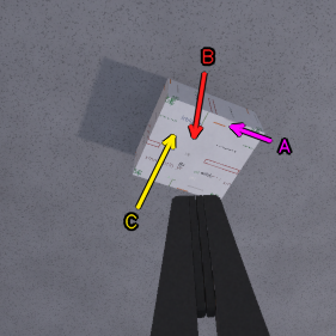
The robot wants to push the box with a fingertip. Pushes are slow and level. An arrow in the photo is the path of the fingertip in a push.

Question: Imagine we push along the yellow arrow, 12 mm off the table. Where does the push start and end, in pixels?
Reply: From [138, 207] to [173, 136]

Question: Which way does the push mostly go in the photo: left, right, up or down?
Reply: up

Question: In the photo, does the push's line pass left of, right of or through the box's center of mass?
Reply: Left of it

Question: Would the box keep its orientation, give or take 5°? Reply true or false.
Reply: false
